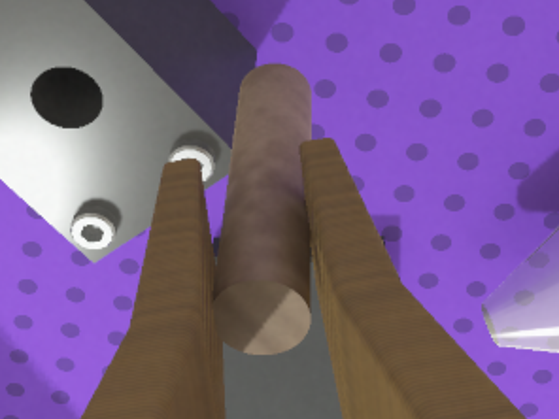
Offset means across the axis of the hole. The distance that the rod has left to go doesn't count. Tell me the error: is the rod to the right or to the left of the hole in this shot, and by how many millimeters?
To the right, 28 millimeters
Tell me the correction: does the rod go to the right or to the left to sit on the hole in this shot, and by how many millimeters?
To the left, 28 millimeters
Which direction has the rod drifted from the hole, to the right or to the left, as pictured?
It has drifted to the right.
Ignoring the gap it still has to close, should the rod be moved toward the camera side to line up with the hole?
No
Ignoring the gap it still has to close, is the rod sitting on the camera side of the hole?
Yes
